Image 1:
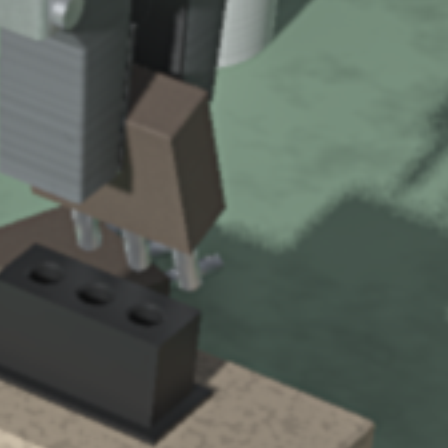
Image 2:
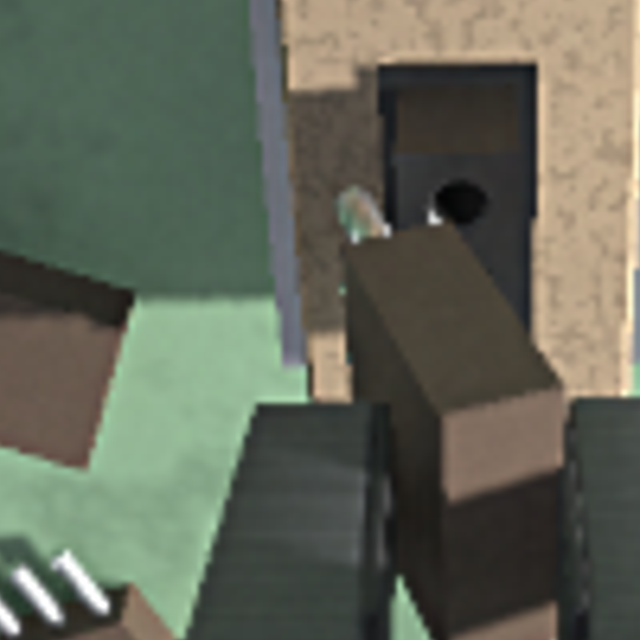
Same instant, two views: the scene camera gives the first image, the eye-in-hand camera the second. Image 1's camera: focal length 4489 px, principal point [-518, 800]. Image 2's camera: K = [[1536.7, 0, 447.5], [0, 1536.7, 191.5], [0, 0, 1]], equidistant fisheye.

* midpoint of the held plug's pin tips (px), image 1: [139, 261]
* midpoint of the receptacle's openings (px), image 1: [95, 293]
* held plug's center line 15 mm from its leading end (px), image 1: [126, 188]
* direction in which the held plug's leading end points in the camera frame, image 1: [0.24, 0.55, 0.80]
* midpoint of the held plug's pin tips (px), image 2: [356, 282]
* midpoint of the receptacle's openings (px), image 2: [460, 285]
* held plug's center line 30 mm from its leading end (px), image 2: [475, 491]
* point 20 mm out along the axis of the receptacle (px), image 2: [461, 423]
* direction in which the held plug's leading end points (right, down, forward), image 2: [-0.34, -0.46, 0.82]
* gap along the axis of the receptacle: 0.8 mm
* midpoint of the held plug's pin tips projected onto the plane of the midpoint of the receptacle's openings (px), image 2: [357, 277]
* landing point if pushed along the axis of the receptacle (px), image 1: [139, 266]
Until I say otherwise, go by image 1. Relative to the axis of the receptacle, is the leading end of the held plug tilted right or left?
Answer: right
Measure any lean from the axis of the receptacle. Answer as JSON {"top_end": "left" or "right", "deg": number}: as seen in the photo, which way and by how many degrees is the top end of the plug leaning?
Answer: {"top_end": "left", "deg": 10}
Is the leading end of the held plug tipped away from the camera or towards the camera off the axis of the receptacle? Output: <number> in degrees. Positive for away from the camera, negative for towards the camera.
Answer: 17
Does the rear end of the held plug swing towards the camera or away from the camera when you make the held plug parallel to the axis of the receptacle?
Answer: away
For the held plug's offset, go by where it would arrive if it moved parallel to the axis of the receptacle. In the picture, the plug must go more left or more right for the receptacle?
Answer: More left
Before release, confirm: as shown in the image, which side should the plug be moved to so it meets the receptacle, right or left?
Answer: Left
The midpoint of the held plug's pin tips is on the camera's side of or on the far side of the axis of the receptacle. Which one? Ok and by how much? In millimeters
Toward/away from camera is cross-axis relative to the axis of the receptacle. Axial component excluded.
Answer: far side, 7.5 mm
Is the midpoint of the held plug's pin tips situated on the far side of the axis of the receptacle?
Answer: yes
